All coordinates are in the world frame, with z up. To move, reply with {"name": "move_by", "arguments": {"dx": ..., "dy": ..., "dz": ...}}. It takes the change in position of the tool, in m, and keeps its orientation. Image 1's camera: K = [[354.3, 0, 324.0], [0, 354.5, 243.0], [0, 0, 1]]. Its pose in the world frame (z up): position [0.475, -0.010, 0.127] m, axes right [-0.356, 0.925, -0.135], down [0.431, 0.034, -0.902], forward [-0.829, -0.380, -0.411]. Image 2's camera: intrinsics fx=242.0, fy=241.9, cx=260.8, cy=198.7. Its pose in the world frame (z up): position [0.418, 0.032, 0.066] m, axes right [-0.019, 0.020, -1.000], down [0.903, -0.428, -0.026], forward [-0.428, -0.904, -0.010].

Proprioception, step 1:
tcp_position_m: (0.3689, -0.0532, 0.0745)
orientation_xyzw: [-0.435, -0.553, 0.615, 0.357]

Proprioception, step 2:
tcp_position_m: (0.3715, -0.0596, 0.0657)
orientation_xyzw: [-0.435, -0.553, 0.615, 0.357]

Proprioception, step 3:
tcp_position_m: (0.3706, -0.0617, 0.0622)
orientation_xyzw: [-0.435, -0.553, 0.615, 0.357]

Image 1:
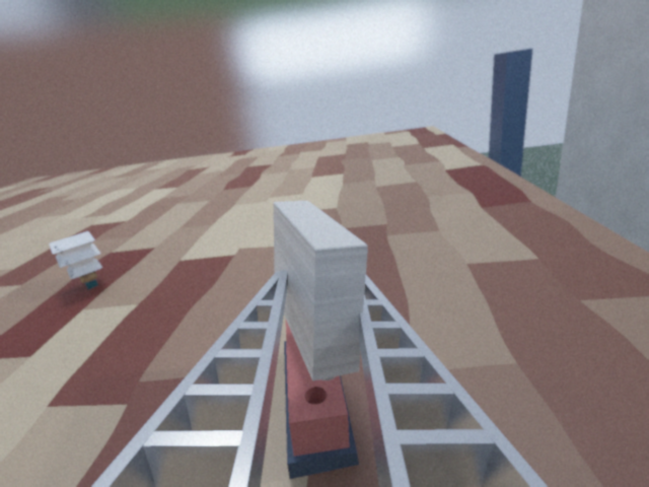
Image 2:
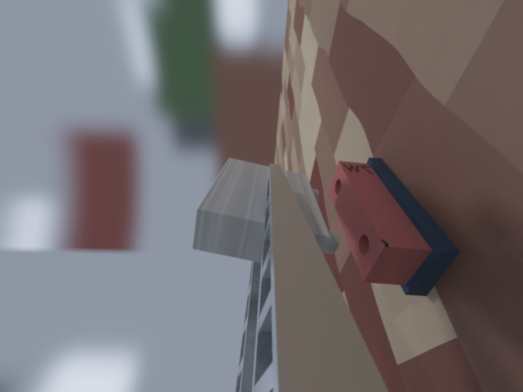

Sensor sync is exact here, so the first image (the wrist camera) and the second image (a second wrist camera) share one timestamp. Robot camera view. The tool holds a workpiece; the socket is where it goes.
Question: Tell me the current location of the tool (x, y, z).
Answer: (0.3706, -0.0617, 0.0622)

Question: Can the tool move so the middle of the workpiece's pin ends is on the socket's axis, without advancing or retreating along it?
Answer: {"name": "move_by", "arguments": {"dx": -0.0044, "dy": -0.0022, "dz": 0.0000}}

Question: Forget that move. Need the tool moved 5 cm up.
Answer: {"name": "move_by", "arguments": {"dx": 0.0000, "dy": 0.0000, "dz": 0.0500}}

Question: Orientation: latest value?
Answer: [-0.435, -0.553, 0.615, 0.357]
